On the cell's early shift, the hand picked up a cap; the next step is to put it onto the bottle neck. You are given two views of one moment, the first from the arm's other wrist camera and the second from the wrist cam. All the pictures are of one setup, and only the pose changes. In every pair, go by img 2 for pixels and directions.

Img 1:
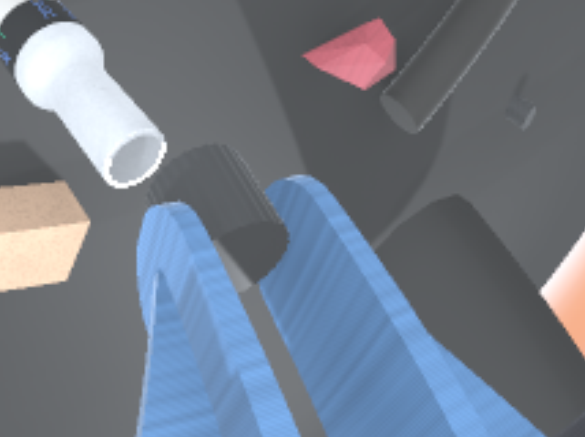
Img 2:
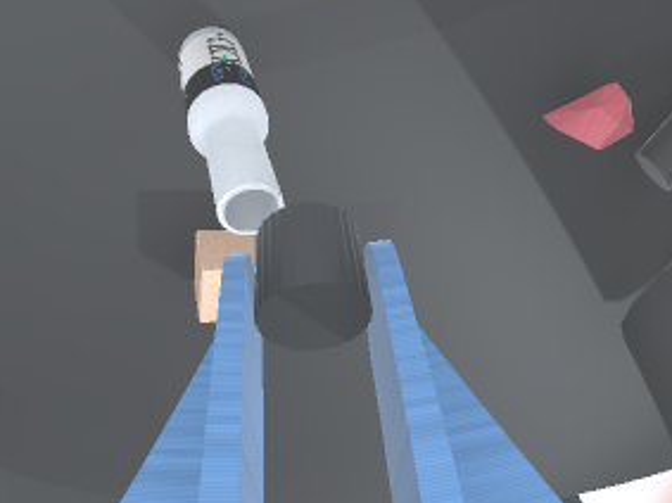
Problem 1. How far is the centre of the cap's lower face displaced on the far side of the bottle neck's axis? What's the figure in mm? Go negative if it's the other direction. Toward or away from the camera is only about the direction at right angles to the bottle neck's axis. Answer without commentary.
+3.4
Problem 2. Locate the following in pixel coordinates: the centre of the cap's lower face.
(306, 239)
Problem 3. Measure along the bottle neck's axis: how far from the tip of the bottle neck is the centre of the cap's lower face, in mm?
6.4 mm

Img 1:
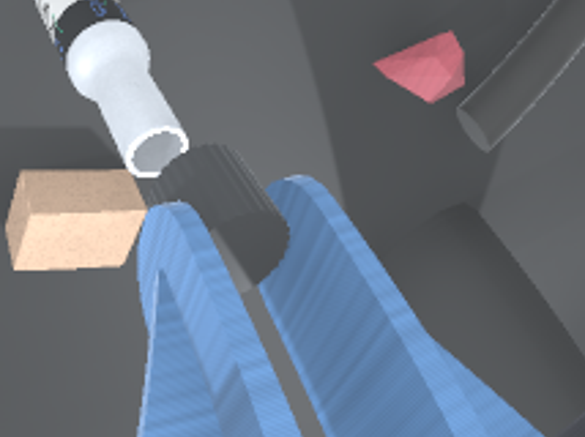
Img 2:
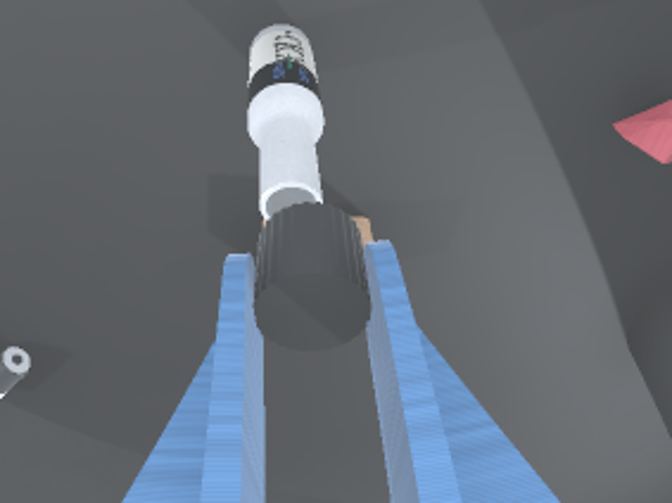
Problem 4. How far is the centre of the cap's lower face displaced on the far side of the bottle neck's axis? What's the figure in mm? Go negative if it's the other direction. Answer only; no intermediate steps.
-1.4
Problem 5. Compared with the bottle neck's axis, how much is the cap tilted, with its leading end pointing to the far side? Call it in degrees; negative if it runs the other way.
+6
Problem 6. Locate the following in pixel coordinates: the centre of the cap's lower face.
(310, 242)
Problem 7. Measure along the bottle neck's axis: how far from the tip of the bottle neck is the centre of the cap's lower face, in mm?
10.3 mm
